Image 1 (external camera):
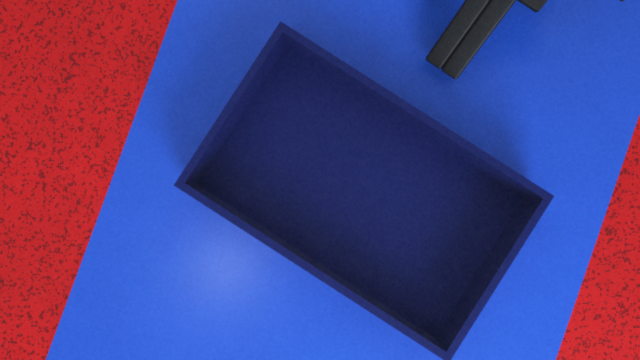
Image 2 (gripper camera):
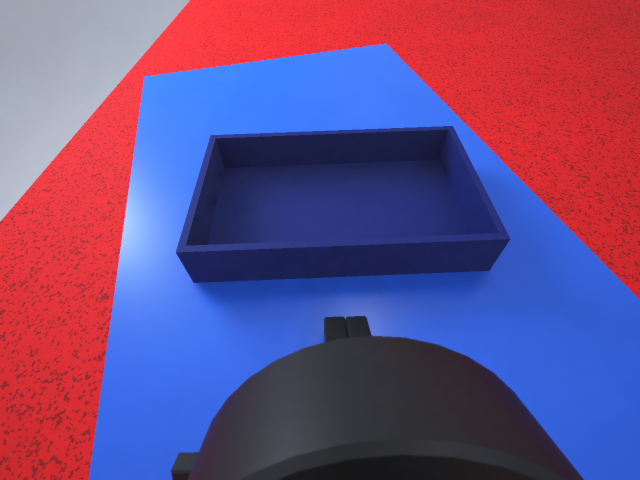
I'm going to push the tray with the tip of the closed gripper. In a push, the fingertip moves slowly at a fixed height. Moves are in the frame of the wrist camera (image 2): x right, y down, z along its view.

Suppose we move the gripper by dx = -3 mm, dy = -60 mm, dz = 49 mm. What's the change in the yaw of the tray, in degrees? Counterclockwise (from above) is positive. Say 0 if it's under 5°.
0
